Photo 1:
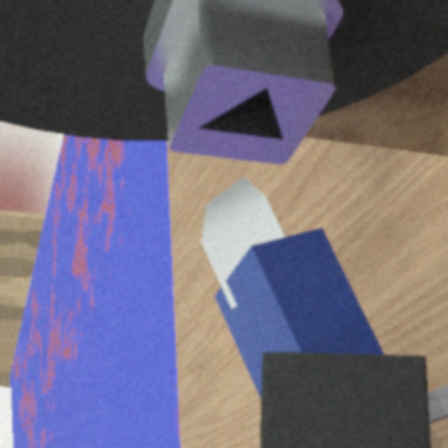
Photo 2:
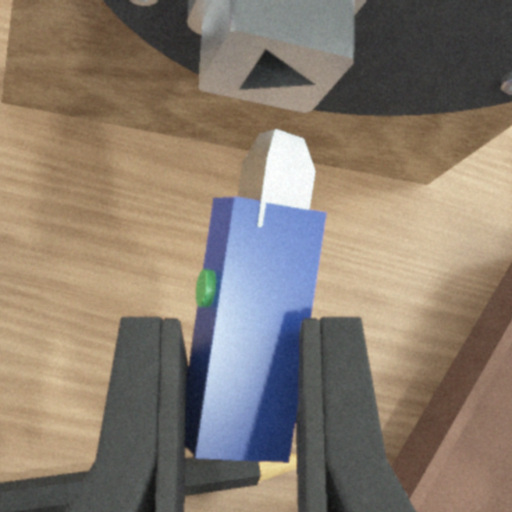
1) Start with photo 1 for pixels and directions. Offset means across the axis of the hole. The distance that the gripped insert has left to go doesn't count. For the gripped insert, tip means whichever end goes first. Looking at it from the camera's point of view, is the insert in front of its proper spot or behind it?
front
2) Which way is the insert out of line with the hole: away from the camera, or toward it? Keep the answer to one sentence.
It is out of line toward the camera.
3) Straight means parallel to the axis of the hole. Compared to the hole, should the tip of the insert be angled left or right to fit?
Right.
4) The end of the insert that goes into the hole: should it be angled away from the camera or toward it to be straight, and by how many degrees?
Away from the camera, 7°
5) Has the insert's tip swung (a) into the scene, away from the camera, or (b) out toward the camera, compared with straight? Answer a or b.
b
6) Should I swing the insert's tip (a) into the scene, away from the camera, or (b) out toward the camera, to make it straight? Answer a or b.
a
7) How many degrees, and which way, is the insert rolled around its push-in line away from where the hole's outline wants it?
2° clockwise.
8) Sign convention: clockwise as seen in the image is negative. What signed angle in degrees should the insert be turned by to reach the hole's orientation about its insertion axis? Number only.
2
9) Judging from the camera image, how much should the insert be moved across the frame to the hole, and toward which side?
2.6 mm toward the right
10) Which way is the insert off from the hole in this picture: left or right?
left
